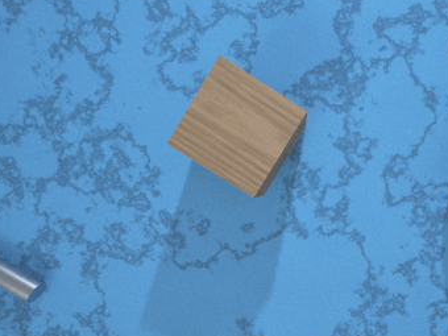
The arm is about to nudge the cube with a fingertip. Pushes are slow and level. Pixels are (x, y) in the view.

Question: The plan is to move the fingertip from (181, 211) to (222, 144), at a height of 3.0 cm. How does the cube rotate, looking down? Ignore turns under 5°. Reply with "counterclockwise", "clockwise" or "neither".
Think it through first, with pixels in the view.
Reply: In the view, it goes mostly up.
The center of mass is at (244, 134).
The push's line passes left of the center of mass.
Pushing up, left of the center of mass, turns it clockwise.
Answer: clockwise
